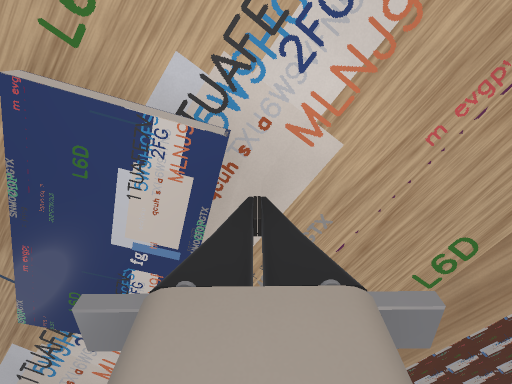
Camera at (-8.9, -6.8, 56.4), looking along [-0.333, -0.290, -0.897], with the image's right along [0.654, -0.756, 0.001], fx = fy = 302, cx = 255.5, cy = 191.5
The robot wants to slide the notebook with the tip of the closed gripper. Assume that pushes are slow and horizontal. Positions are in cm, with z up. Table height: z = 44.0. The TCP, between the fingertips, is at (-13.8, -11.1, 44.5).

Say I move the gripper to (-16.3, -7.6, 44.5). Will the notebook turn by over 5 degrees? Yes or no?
Yes

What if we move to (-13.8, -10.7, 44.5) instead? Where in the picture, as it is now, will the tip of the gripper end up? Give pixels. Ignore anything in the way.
(251, 199)

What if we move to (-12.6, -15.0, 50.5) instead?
(384, 353)

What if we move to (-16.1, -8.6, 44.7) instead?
(180, 208)
